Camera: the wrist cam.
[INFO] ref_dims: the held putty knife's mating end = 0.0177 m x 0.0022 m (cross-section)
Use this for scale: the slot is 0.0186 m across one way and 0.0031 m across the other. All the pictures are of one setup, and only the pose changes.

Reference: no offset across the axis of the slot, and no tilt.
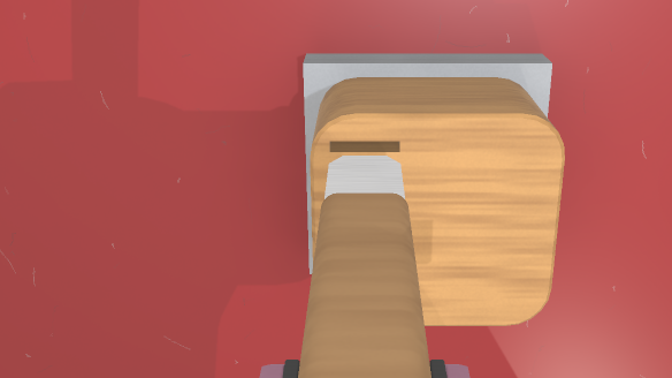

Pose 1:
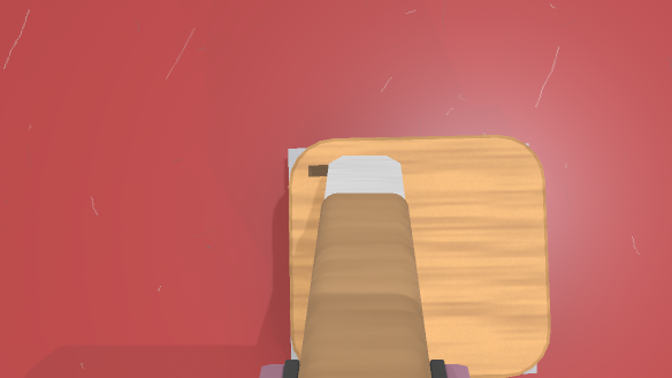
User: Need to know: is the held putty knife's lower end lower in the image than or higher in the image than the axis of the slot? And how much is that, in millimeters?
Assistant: higher, 2.2 mm
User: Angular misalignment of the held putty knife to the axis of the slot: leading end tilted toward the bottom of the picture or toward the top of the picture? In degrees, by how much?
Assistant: up, 27.0°
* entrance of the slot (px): [343, 170]
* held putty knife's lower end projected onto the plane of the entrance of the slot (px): [365, 162]

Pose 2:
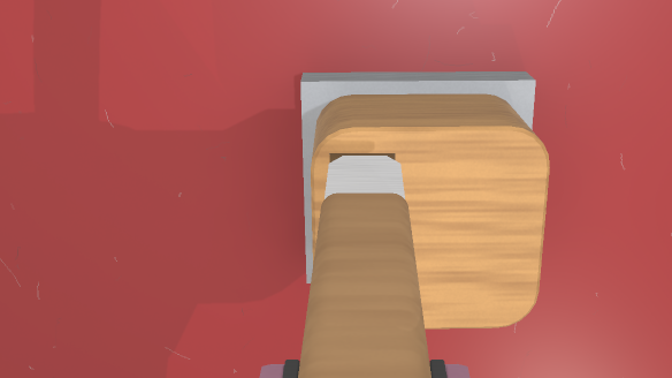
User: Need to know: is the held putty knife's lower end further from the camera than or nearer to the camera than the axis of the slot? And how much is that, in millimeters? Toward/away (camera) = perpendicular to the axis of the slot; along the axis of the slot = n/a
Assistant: nearer, 6.5 mm
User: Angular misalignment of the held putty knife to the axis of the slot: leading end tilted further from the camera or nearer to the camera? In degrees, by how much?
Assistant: nearer, 1.5°
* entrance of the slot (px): [362, 158]
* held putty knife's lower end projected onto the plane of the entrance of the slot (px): [362, 136]

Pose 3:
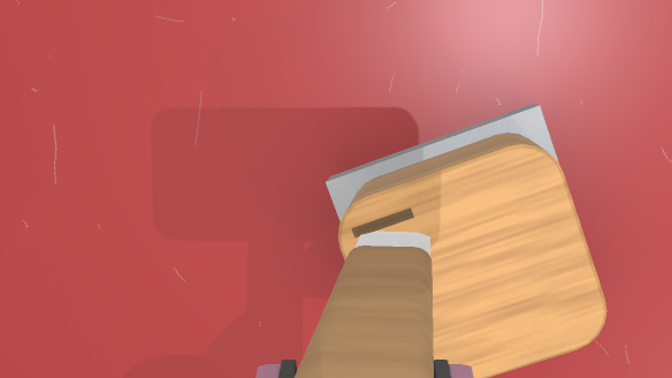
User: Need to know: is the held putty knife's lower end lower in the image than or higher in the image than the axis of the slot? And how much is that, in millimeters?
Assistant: higher, 1.9 mm
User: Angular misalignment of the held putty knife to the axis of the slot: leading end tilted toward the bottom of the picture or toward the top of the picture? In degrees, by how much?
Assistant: 0.0°
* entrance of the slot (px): [382, 223]
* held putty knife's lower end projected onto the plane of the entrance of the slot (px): [399, 216]

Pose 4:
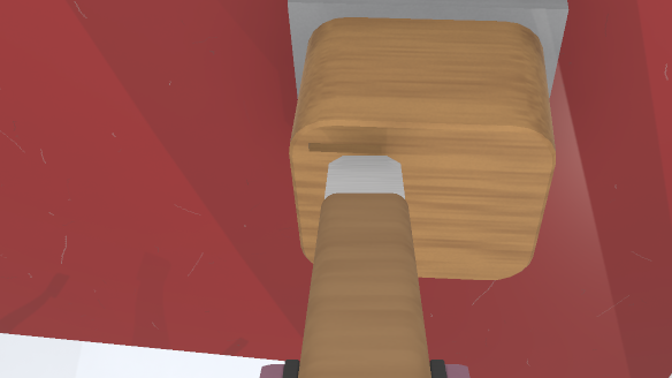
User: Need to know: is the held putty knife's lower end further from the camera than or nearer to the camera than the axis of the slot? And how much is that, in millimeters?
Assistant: further, 1.7 mm
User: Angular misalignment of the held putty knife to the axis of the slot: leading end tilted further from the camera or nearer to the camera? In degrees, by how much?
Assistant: further, 27.4°
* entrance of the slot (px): [344, 148]
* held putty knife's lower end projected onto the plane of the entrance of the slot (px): [364, 155]

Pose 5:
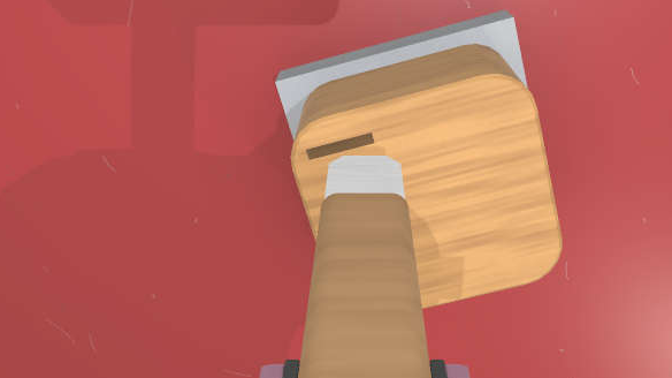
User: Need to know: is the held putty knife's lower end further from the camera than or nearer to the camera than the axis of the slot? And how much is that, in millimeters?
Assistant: nearer, 1.7 mm
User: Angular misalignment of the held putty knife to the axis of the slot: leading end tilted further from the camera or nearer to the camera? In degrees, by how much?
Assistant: 0.0°
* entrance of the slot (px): [340, 146]
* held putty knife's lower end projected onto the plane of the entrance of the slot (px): [364, 141]

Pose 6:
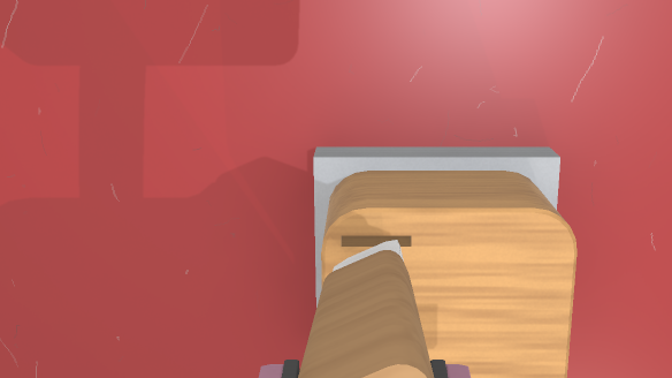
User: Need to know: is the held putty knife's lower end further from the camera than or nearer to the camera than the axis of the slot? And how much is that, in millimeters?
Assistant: further, 2.4 mm
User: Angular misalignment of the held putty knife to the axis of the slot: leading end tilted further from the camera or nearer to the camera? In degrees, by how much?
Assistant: further, 9.1°
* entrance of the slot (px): [376, 241]
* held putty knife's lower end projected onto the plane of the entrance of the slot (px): [367, 249]

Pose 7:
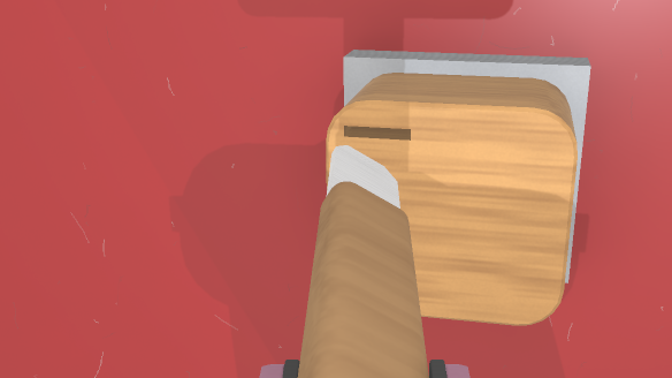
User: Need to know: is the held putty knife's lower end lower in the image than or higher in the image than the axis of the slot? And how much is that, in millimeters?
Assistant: lower, 2.1 mm
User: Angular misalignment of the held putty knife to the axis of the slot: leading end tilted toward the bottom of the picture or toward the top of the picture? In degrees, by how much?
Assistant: up, 2.2°
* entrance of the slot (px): [377, 132]
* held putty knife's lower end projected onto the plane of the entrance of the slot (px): [376, 140]
